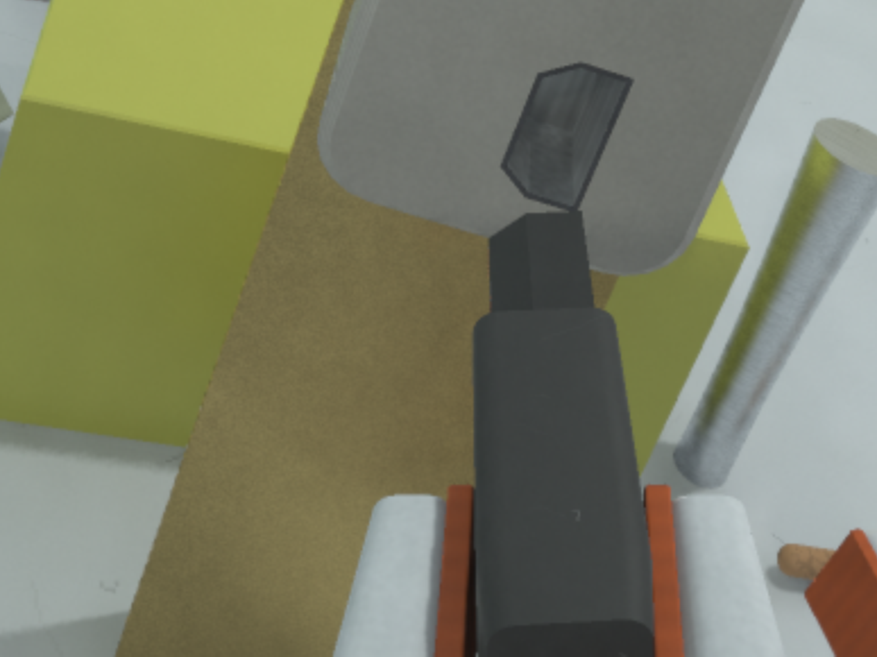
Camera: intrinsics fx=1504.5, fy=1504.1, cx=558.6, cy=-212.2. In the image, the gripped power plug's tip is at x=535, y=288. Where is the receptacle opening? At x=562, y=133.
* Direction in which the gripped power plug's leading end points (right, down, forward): [-0.06, -0.31, 0.95]
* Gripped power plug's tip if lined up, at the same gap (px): x=562, y=297
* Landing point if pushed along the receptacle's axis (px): x=539, y=126
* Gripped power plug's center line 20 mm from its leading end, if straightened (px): x=531, y=435
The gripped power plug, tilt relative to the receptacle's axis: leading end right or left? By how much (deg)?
4 deg left
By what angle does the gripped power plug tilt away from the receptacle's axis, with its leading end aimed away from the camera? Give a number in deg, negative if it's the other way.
1
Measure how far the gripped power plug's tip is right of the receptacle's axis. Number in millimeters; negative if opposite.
-2.7
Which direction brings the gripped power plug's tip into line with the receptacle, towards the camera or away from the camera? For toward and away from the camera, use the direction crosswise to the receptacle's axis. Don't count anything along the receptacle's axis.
Away
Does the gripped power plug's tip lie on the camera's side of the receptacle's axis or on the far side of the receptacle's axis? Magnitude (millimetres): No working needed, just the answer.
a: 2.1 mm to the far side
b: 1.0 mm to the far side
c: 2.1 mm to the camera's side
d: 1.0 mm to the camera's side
d
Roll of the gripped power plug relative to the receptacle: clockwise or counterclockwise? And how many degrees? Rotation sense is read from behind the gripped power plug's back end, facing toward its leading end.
20 deg counterclockwise
